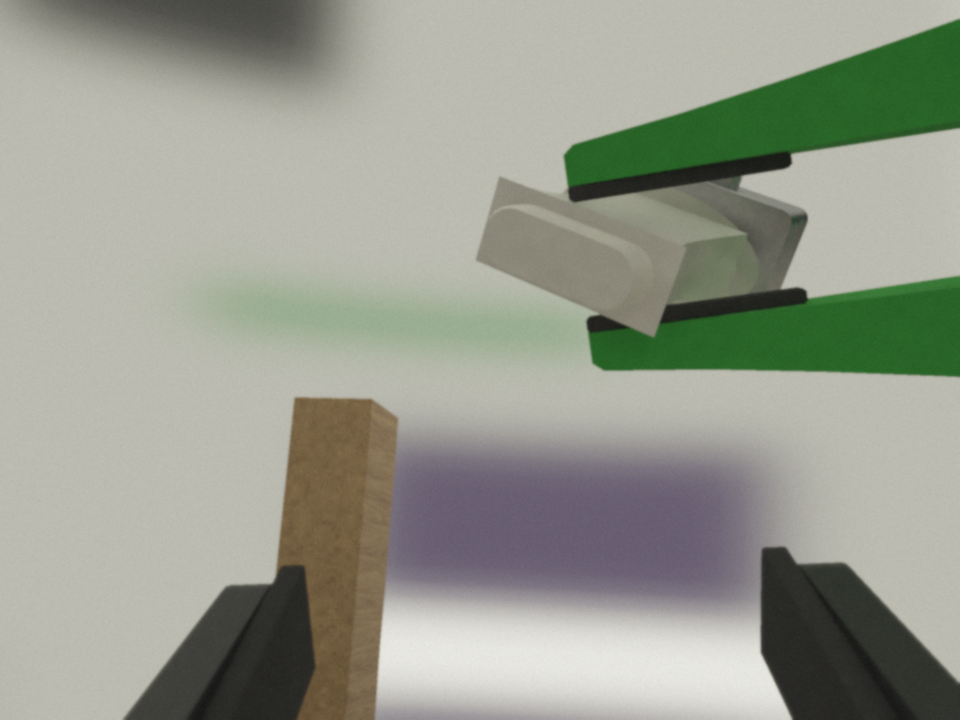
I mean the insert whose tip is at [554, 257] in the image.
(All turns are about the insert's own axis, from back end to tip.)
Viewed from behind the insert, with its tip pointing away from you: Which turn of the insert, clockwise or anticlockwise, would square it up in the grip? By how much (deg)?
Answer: Clockwise, 28 degrees
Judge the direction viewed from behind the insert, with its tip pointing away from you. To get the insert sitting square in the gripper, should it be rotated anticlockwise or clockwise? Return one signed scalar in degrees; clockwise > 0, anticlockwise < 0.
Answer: 28
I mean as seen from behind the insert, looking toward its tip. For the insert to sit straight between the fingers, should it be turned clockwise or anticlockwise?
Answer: Clockwise
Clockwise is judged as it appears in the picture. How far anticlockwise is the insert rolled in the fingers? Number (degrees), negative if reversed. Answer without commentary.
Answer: -28
